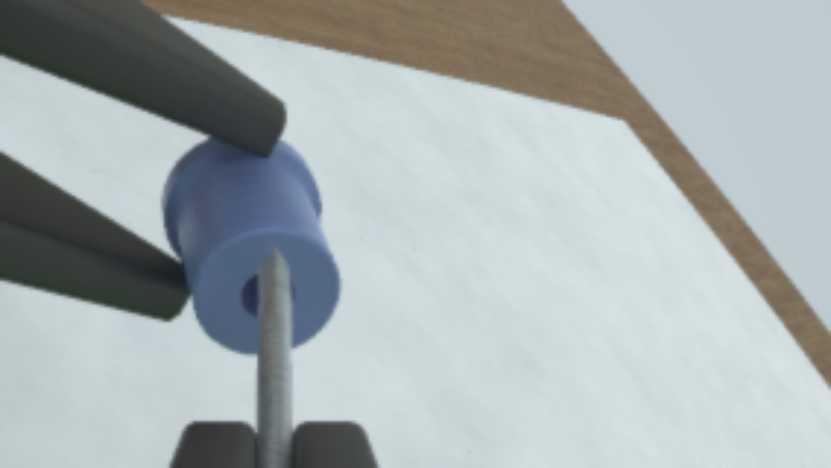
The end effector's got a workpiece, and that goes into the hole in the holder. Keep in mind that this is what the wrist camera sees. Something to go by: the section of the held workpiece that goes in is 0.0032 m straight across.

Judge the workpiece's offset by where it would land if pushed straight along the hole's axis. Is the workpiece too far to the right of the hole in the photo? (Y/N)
Y
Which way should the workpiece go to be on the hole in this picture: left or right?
left
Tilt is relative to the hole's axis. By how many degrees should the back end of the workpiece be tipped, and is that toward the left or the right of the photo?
9°, toward the right.
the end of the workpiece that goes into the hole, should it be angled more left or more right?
left
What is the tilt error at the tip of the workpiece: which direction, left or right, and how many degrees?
Right, 9°
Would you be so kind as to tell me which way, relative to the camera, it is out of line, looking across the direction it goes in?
Toward the camera
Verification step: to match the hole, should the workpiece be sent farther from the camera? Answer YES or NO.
YES
